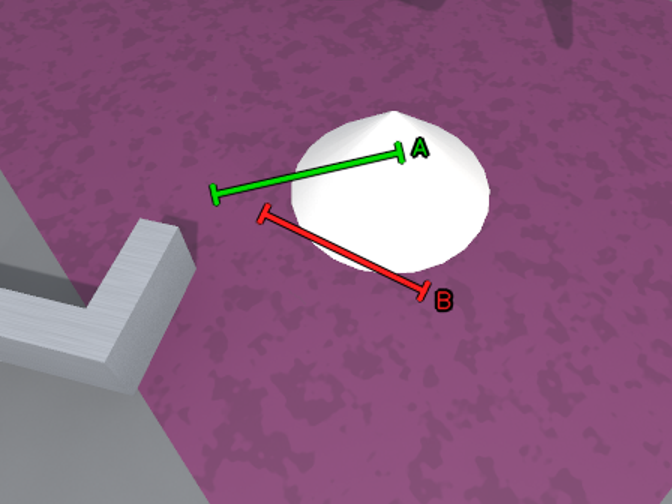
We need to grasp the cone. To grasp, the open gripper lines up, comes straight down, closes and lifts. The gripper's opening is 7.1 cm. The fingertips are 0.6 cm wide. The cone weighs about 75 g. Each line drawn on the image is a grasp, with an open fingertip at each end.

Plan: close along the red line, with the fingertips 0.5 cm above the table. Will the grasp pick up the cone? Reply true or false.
false
